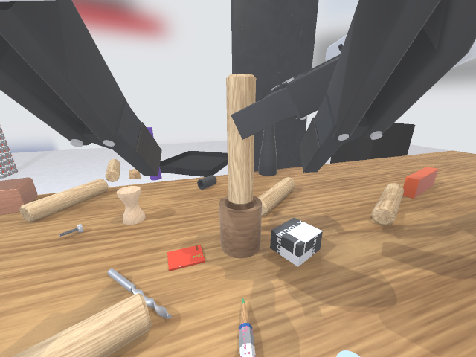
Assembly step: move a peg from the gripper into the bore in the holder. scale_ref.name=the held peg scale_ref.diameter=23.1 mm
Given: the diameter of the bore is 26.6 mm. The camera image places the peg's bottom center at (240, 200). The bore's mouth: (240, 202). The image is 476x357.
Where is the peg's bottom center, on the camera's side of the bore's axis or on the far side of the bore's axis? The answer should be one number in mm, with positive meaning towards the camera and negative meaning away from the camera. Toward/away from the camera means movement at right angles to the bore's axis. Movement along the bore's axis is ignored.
1.0
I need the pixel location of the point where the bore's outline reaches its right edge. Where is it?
(254, 202)
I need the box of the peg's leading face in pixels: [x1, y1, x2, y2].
[230, 196, 250, 204]
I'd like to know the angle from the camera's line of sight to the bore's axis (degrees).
64
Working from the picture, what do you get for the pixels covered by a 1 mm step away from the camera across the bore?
0.5
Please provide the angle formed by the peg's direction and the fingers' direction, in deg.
64
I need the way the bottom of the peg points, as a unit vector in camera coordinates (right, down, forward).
[0.00, 0.94, 0.33]
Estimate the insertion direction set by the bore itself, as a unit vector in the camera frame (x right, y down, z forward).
[0.01, 0.94, 0.33]
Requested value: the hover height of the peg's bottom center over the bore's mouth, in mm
2.8
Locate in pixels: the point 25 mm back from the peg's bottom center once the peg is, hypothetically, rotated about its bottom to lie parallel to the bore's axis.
(240, 175)
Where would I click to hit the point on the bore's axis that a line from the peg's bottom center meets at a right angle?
(240, 199)
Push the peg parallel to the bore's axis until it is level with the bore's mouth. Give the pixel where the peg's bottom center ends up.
(240, 202)
